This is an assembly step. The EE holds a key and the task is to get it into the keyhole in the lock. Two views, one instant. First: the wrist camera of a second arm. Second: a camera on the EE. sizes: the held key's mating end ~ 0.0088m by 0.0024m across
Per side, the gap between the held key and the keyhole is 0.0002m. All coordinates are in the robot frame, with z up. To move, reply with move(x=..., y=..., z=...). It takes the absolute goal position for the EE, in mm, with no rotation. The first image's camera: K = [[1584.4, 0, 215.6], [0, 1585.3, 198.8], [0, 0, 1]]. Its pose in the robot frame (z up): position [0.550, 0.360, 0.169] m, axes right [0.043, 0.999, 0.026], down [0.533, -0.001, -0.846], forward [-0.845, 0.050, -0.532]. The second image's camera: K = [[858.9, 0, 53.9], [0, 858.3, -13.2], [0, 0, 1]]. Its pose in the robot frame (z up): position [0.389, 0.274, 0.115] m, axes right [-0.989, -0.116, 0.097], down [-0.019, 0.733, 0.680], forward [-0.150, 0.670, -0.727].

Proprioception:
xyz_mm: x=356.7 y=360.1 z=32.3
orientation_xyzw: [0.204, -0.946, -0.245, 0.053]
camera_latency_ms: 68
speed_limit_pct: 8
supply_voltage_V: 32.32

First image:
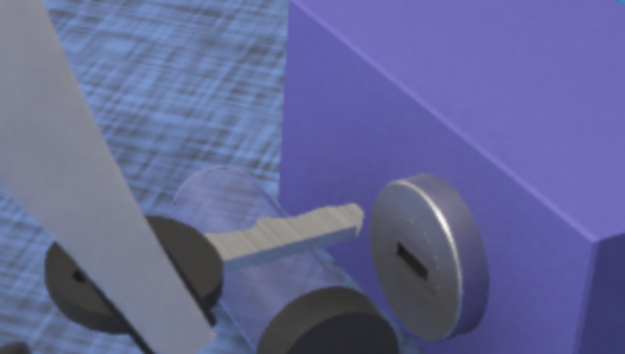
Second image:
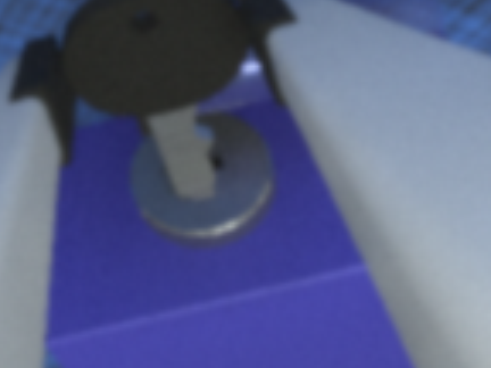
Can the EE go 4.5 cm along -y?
move(x=356.7, y=315.1, z=32.3)
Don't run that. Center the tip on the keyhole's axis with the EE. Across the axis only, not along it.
move(x=357.2, y=360.3, z=20.1)
